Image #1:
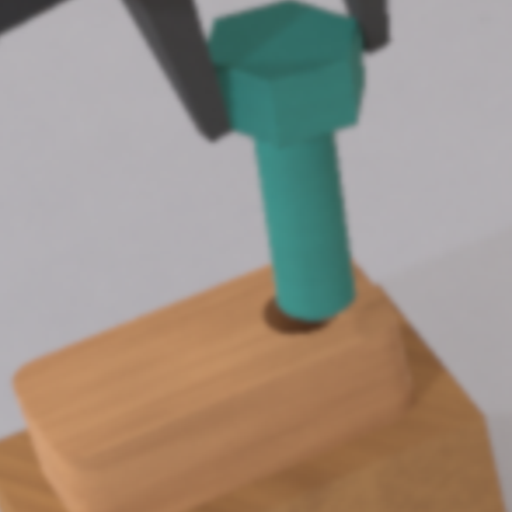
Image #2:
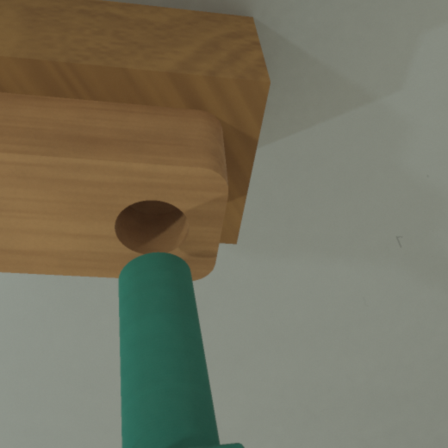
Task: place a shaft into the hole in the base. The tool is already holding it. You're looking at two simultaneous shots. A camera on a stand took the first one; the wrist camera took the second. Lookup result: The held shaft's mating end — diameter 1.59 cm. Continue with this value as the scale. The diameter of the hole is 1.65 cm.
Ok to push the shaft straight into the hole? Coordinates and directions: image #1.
Not yet. Swing the shaft's tail end 6 deg to the left and 4 deg toward the viewer, pivoting on its leading end. Move the shaft 0.0033 m to the left and 0.0070 m away from the viewer. Then guide it straight in.
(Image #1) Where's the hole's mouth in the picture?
[302, 309]
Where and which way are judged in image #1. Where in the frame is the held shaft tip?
[317, 300]
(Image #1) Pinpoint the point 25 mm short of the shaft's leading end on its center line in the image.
[302, 195]
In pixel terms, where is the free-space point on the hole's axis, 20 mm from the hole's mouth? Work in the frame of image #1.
[281, 232]
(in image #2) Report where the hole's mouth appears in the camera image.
[152, 228]
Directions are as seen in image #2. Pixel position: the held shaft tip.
[154, 275]
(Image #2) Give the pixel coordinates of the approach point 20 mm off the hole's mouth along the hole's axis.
[147, 300]
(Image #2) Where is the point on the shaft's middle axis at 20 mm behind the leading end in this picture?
[162, 353]
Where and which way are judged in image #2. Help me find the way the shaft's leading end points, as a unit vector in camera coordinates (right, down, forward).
[-0.17, -0.54, 0.83]
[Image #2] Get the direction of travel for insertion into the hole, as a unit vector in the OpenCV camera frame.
[-0.06, -0.56, 0.83]
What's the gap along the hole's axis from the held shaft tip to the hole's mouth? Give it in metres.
0.0068 m
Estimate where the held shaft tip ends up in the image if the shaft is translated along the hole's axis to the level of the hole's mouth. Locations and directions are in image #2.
[156, 253]
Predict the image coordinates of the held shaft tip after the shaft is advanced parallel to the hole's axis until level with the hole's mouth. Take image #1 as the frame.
[324, 326]
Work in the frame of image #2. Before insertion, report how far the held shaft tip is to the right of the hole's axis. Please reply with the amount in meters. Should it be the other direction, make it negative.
0.0012
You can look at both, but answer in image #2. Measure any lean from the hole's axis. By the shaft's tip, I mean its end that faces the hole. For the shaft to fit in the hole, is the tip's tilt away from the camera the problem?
Yes
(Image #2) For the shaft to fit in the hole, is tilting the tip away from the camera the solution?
No
